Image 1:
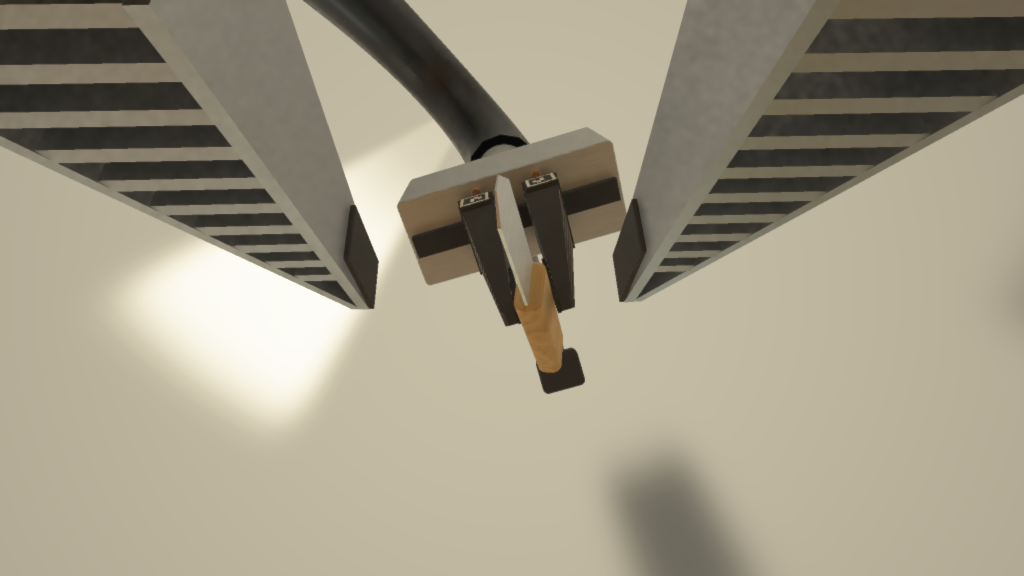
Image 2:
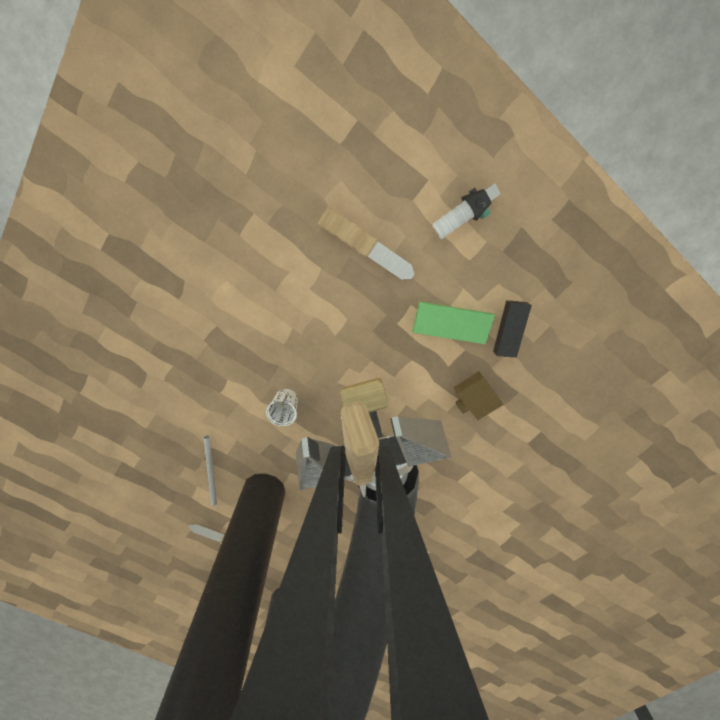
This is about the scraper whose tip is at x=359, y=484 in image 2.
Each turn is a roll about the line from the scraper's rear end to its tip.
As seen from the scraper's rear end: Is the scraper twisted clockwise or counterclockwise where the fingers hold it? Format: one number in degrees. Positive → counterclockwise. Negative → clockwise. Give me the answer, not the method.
18
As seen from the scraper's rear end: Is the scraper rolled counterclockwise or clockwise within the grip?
Counterclockwise
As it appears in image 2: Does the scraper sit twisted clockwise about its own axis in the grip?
No
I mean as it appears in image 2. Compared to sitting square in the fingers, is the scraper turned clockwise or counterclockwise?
Counterclockwise
